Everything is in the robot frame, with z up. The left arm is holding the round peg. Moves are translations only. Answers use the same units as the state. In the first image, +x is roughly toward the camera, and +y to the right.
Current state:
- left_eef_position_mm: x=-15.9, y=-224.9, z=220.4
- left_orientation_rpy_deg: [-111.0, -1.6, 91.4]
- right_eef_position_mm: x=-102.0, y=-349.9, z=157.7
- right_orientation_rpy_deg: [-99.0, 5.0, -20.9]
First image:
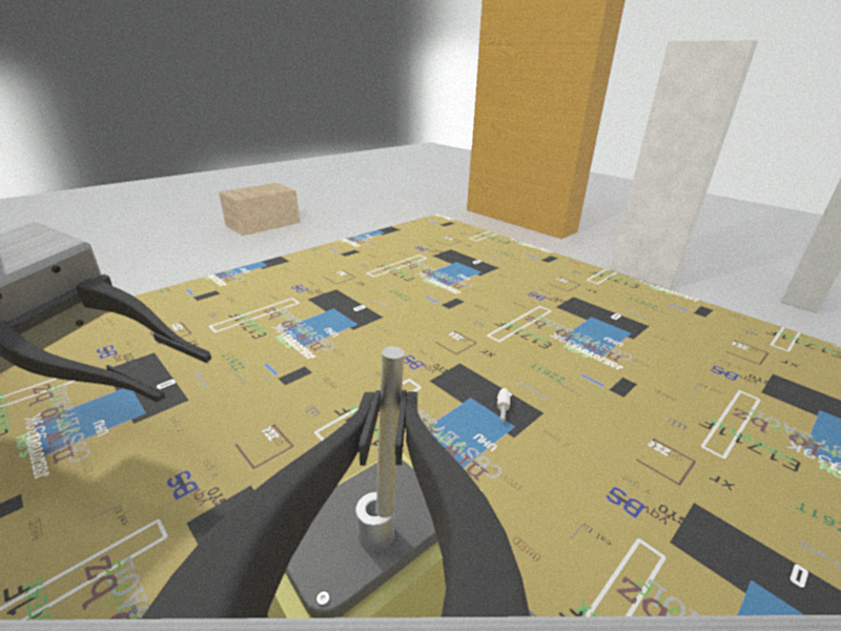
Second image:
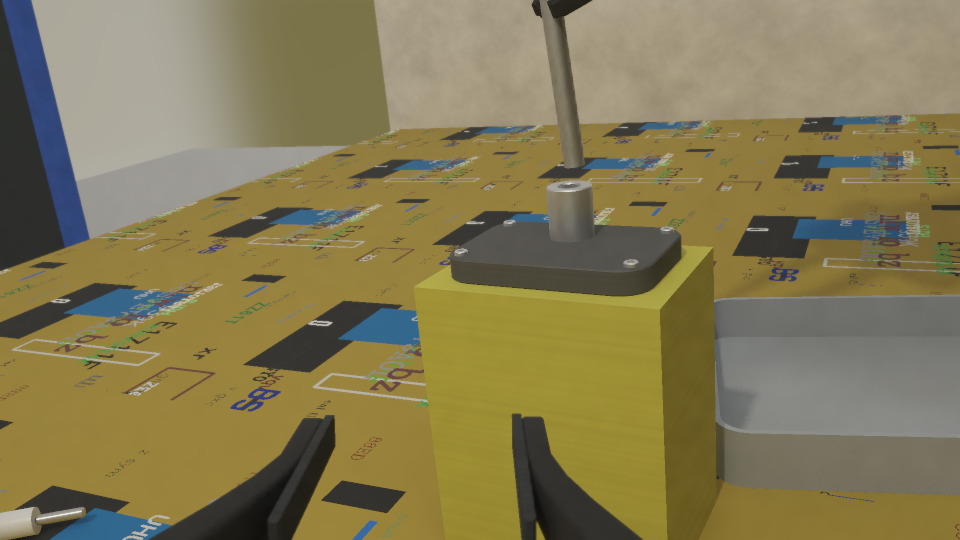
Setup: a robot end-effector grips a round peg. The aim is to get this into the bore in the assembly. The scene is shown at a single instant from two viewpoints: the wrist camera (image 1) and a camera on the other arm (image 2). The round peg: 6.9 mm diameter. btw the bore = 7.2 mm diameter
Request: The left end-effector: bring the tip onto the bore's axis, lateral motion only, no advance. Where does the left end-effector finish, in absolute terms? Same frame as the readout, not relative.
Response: x=-20.6, y=-229.3, z=220.4
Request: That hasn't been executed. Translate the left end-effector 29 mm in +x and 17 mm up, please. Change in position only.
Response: x=29.0, y=0.0, z=17.0
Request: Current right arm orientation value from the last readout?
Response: [-99.0, 5.0, -20.9]
